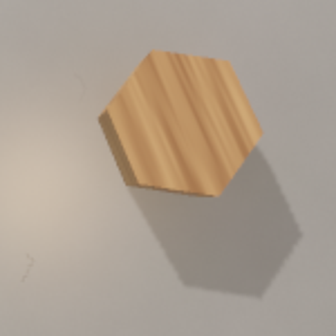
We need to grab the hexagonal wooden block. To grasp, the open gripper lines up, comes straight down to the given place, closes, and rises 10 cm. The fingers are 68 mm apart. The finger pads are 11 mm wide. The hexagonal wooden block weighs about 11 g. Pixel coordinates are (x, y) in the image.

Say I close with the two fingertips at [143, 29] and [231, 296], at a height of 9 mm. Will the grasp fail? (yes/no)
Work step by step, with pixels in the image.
Way in: clear.
The fingers overlap it by 10 mm from their tips.
Width at the pads: 36 mm
Once gripped, the pads press on it head-on.
Weight: about 11 g
Center of mass: [175, 125], 0 mm horizontally from the middle of where it's gripped
The pads can hold that.
Answer: no
